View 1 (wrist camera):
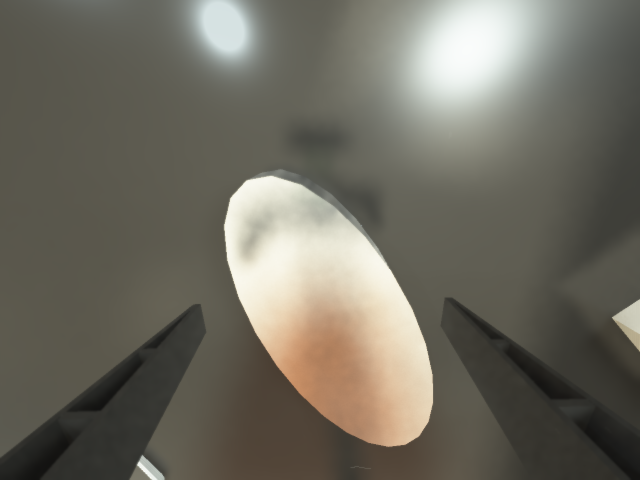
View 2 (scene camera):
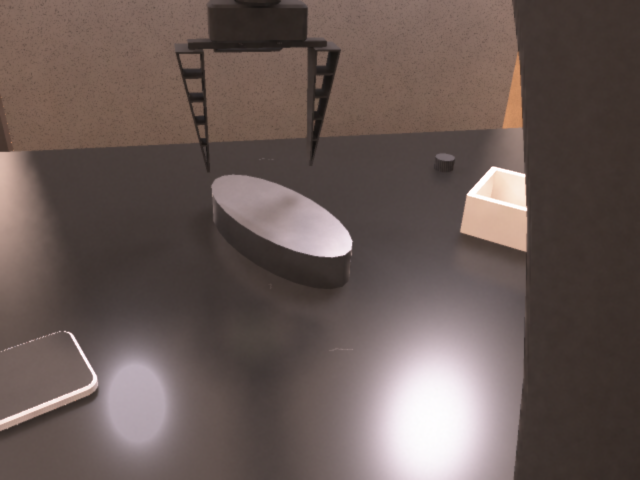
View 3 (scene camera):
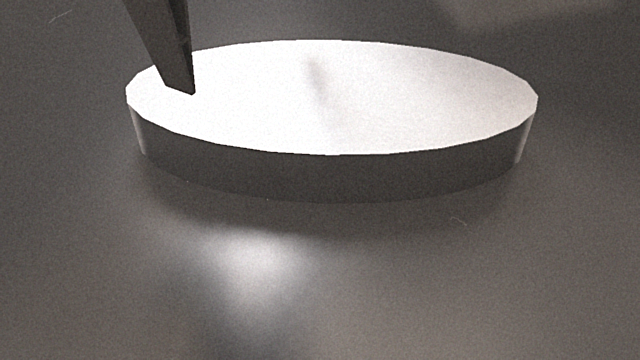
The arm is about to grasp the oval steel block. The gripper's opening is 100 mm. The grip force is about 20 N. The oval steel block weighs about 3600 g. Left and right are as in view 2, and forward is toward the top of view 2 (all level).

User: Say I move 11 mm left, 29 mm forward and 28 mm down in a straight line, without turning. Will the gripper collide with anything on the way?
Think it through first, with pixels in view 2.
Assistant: Path of the gripper's tip: (259, 166) to (252, 179)
Height above the table: 66 mm to 37 mm
Nothing is in the way.
Answer: No.
